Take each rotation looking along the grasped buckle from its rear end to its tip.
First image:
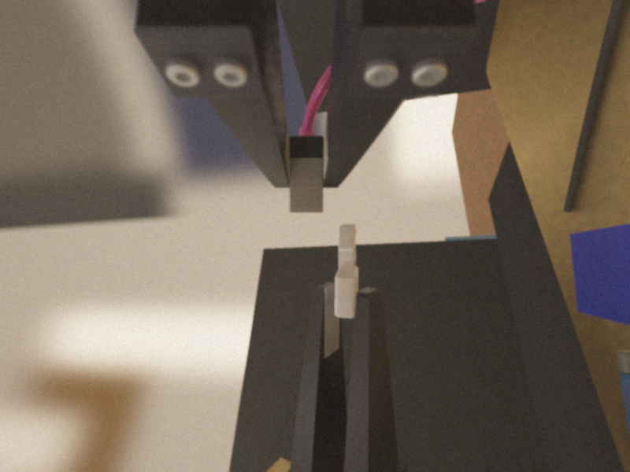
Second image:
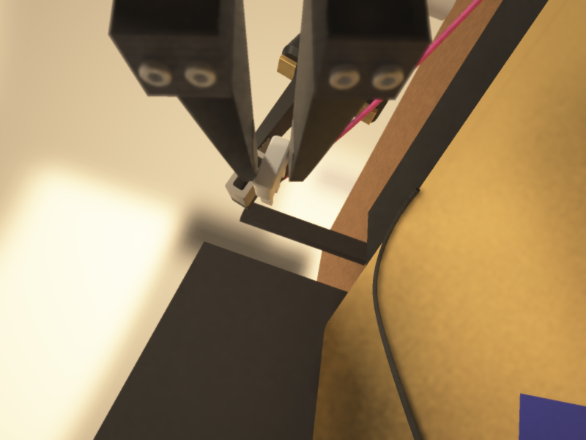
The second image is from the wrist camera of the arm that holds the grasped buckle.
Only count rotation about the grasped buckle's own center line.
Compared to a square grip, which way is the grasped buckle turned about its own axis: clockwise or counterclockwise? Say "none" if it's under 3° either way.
Clockwise
